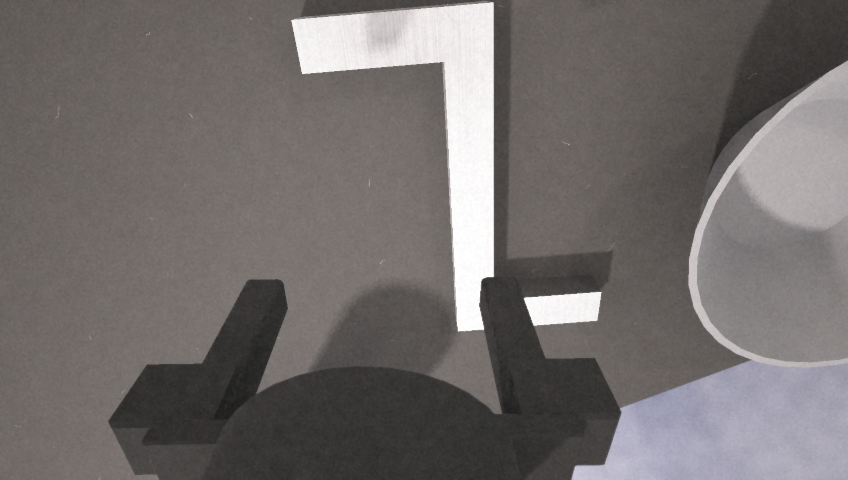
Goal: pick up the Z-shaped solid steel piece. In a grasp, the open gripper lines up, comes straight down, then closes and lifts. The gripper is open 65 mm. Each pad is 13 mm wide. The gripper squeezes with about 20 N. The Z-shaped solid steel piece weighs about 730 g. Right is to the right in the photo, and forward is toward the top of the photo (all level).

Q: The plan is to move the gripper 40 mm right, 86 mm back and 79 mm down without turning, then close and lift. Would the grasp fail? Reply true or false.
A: true

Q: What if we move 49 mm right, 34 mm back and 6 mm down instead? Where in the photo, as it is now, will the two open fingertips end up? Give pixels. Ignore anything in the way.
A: [431, 351] and [597, 349]

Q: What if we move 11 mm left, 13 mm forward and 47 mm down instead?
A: [283, 200] and [440, 199]

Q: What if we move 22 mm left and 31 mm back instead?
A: [239, 360] and [415, 358]

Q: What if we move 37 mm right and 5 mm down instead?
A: [396, 282] and [580, 280]

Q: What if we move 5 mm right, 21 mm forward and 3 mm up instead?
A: [291, 244] and [500, 242]

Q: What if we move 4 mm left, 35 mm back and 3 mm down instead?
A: [293, 361] and [463, 359]
